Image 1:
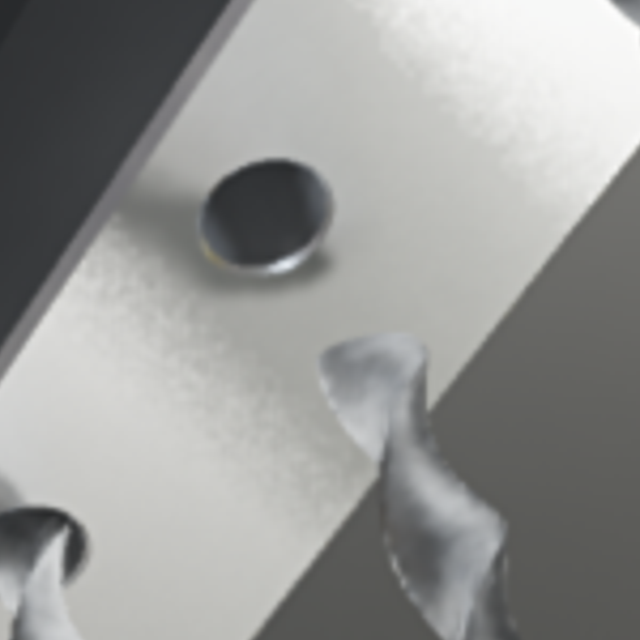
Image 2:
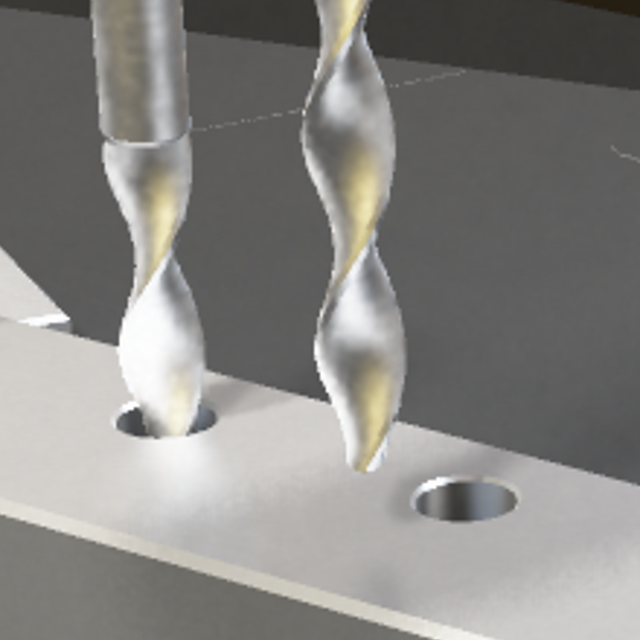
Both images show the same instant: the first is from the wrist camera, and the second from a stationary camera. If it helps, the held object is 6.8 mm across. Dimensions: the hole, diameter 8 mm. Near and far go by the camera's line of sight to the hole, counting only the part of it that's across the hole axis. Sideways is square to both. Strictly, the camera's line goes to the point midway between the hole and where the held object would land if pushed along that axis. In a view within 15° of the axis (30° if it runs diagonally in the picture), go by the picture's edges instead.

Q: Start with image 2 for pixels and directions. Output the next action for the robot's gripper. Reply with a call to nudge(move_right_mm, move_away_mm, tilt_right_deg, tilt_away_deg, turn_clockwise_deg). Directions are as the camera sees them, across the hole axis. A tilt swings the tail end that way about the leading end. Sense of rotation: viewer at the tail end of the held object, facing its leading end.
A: nudge(7.5, 4.6, 0, -1, 0)
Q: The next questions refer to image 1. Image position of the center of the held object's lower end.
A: (368,353)
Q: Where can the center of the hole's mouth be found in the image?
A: (265,217)
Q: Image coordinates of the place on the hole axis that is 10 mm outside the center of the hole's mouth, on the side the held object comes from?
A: (303,306)
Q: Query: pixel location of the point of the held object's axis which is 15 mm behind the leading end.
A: (431,502)
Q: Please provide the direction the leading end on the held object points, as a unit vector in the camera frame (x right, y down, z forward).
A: [-0.05, -0.63, 0.77]
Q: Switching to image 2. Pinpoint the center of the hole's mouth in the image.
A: (466,498)
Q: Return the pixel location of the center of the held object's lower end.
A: (366,454)
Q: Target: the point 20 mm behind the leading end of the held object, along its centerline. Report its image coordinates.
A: (352,213)
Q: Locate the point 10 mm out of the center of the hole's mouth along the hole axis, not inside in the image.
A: (462,384)
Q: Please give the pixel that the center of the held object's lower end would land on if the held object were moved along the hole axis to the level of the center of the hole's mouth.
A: (369,527)
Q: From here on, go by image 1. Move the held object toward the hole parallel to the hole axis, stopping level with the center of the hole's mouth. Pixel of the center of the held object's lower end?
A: (343,297)
